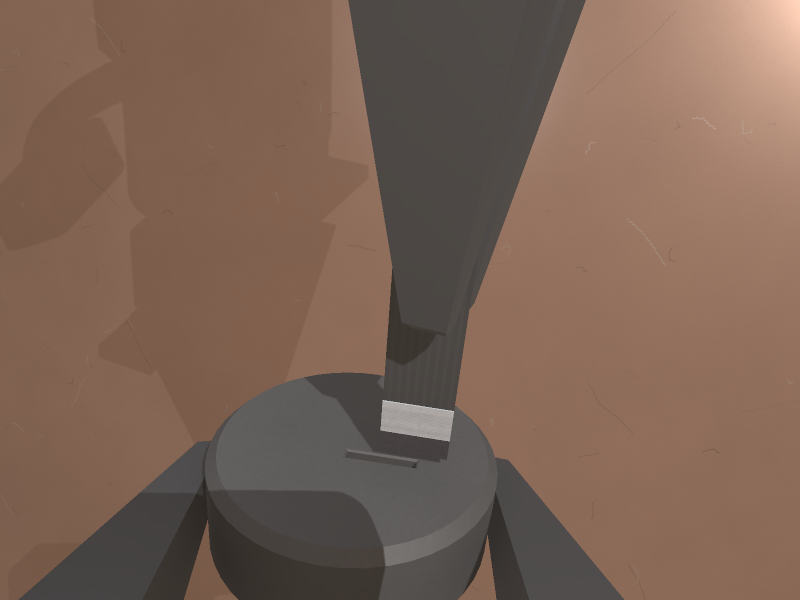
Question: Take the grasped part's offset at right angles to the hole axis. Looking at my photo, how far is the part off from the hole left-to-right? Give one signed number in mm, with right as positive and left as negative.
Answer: +5.1 mm

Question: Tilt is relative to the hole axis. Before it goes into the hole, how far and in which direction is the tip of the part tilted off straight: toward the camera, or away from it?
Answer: 6.3° away from the camera

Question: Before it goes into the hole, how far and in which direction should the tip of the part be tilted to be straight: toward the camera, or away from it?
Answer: 6.3° toward the camera

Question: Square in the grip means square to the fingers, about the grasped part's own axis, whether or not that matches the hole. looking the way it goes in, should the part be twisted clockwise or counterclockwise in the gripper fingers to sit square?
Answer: clockwise
